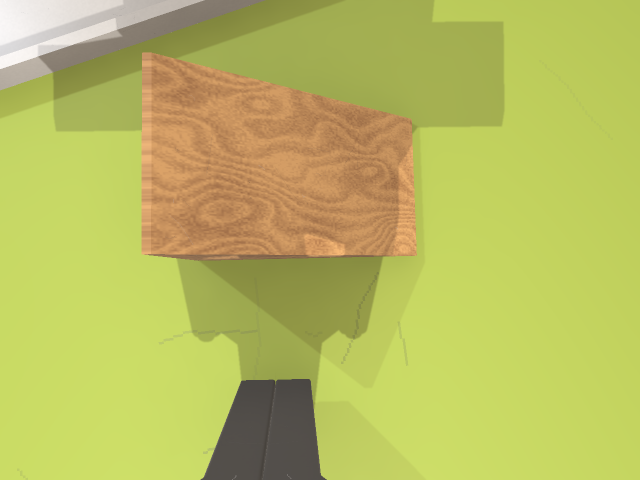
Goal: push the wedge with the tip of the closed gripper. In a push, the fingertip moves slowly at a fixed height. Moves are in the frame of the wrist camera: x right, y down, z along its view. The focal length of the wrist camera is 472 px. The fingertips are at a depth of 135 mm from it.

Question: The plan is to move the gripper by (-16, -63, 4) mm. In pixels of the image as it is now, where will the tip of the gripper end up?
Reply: (223, 196)

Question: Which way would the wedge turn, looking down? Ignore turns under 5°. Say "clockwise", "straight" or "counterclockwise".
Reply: clockwise
